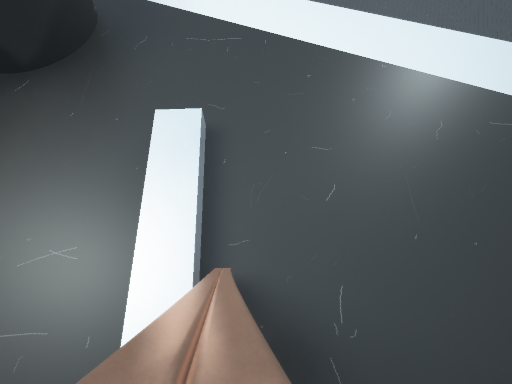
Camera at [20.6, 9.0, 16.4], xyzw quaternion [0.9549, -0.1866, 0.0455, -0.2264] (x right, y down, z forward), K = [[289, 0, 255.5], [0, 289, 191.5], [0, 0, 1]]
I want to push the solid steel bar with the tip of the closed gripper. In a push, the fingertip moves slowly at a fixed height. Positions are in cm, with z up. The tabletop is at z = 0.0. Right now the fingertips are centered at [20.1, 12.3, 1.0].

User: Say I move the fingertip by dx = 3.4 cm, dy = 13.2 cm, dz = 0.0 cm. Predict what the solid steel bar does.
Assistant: It slides along with almost no turn.
